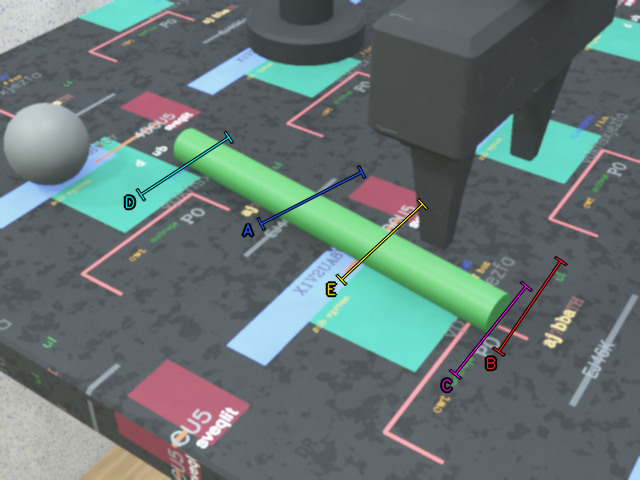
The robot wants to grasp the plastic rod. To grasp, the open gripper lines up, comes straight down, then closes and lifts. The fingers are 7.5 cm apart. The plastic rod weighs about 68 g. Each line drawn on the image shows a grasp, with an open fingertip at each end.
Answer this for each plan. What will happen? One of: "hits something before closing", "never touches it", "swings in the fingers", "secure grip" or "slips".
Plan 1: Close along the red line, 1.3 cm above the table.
never touches it
